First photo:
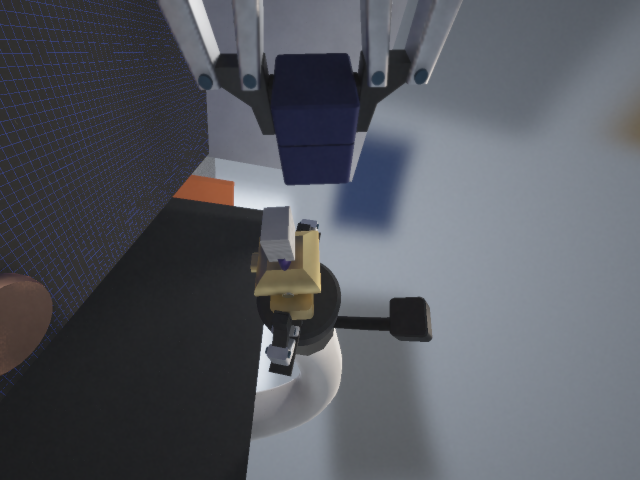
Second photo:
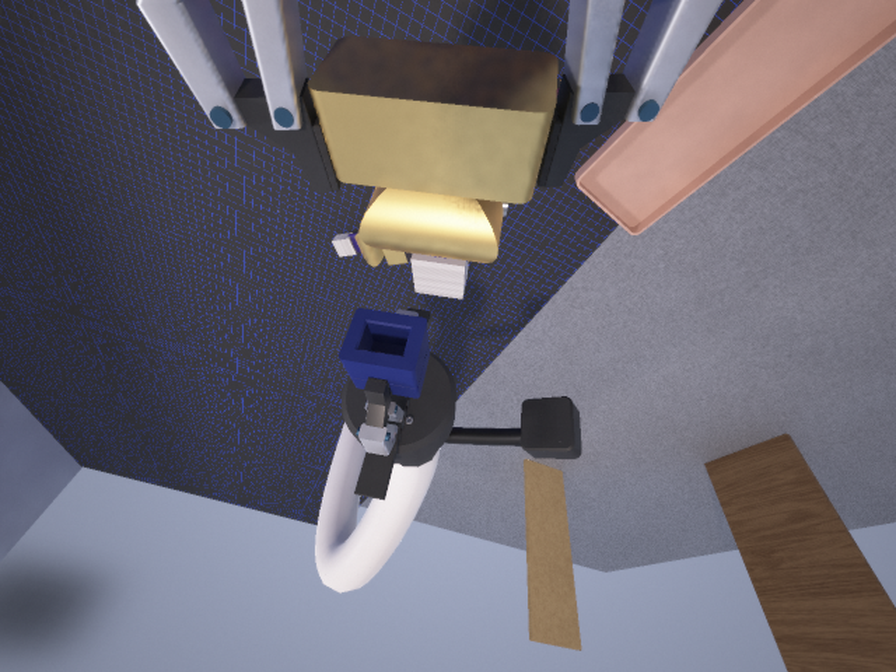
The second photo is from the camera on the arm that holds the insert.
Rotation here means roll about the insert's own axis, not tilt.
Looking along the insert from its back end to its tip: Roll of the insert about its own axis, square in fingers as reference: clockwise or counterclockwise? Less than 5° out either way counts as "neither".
Clockwise
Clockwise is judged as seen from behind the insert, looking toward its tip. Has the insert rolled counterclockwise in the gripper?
No
